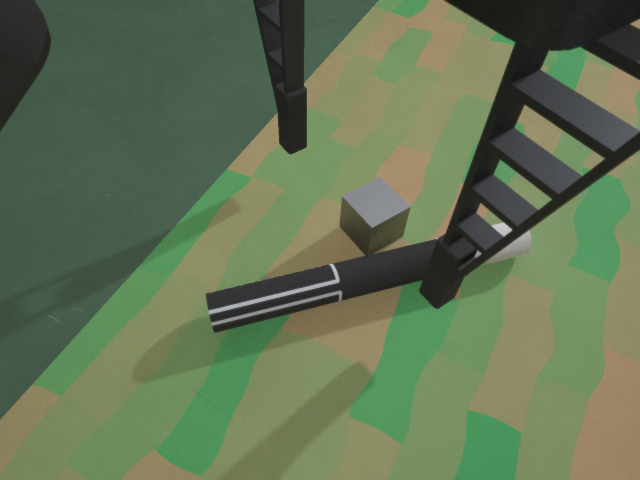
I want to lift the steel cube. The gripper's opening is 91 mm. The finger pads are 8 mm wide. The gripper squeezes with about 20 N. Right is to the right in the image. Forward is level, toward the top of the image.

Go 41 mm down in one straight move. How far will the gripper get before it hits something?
About 19 mm
